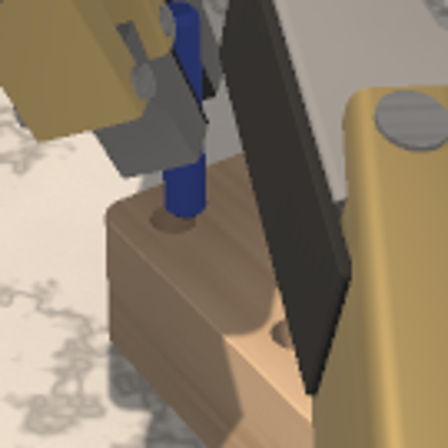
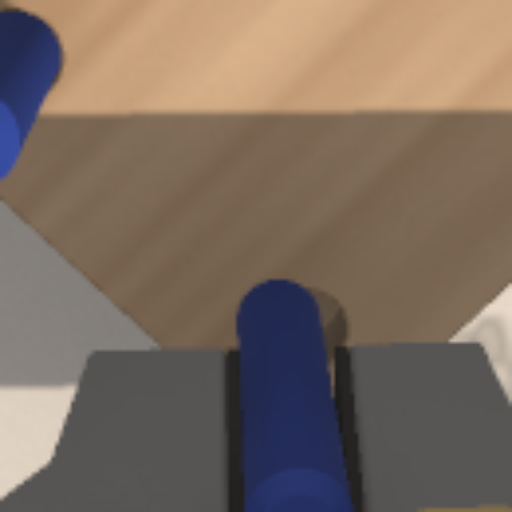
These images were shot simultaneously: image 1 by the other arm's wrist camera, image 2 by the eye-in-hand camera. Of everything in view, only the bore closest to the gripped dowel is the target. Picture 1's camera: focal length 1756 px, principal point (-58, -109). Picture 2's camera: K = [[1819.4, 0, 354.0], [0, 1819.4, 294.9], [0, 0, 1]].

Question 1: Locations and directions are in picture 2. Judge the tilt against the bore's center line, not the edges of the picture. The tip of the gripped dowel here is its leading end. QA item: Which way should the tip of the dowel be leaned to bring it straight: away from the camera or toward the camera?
The tip should be leaned 2° away from the camera.

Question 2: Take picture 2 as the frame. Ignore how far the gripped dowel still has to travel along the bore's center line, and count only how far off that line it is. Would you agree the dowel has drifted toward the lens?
Yes

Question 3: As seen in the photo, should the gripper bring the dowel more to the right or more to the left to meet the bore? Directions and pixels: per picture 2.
It should bring it more to the right.
